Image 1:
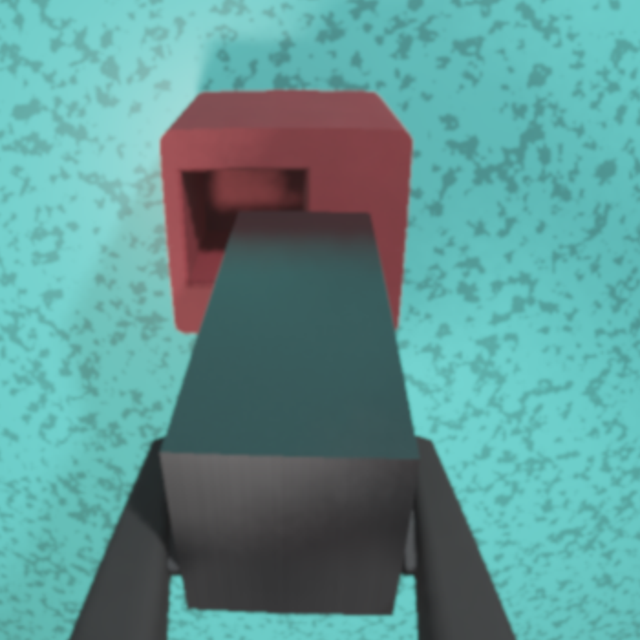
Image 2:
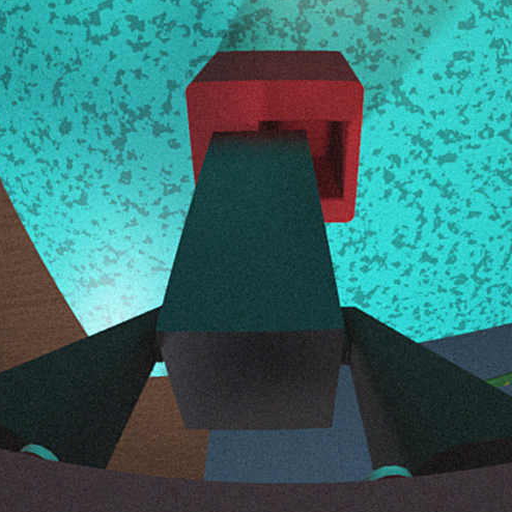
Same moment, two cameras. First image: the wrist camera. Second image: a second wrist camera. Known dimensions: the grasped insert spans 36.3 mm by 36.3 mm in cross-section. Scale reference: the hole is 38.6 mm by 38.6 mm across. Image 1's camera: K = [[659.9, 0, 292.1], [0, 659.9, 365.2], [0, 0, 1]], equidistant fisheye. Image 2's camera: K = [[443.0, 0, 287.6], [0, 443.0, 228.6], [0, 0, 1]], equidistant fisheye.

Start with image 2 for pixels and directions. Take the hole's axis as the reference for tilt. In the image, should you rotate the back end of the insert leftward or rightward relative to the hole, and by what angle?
Leftward, 2°
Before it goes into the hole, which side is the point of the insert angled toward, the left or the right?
It's angled toward the left.
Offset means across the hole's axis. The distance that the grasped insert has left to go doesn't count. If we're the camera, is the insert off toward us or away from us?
toward us
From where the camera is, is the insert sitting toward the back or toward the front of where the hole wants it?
front
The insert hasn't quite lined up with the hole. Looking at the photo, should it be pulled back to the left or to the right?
It should be pulled back to the right.
